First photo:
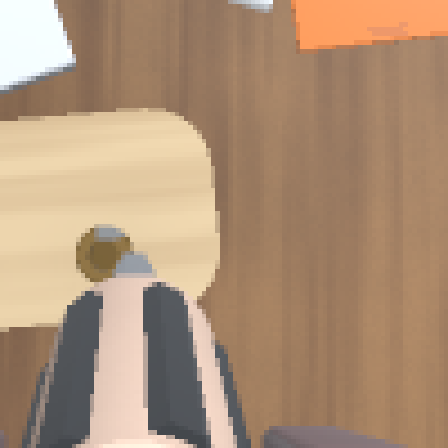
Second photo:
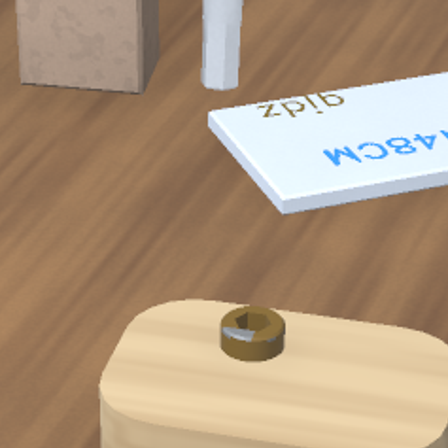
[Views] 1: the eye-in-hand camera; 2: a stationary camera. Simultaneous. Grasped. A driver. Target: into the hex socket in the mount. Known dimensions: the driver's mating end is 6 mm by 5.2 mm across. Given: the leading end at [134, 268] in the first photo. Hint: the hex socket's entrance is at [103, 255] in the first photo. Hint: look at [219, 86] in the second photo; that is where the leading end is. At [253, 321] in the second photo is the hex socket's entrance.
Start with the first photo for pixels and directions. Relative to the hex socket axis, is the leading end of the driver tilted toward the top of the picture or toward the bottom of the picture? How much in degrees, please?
Up, 10 degrees

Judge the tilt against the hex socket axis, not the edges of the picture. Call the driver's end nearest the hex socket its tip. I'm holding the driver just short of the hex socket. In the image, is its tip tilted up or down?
Up

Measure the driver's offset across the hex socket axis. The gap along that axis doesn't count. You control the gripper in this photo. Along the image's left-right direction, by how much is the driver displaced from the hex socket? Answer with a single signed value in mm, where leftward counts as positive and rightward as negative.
-7.0 mm

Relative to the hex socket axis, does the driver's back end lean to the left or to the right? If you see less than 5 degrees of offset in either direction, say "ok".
ok

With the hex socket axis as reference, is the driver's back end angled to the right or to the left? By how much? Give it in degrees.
Right, 2 degrees
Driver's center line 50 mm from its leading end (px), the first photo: [134, 359]
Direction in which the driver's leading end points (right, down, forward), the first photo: [0.00, 0.00, 1.00]
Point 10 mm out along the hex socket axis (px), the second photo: [254, 268]
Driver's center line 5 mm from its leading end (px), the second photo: [220, 53]
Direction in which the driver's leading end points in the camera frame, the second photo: [-0.04, 0.84, 0.54]
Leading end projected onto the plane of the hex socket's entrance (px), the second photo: [216, 310]
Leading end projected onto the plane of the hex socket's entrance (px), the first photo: [140, 262]

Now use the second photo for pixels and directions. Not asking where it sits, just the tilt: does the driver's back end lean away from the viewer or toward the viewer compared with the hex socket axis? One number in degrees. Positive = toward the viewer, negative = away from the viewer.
-10

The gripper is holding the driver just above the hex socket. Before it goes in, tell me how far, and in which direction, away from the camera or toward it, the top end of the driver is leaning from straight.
10 degrees, away from the camera
